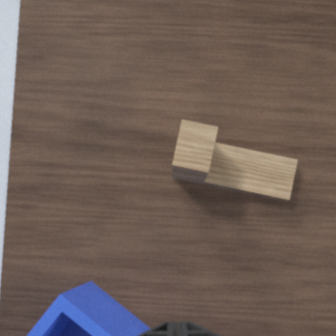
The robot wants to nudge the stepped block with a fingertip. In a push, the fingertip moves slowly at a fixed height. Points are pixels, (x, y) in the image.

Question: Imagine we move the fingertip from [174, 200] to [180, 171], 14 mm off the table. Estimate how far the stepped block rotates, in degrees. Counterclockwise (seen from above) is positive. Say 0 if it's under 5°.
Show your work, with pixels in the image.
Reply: In the image, it goes mostly up.
The center of mass is at [216, 161].
The push's line passes left of the center of mass.
Pushing up, left of the center of mass, turns it clockwise.
Answer: -9
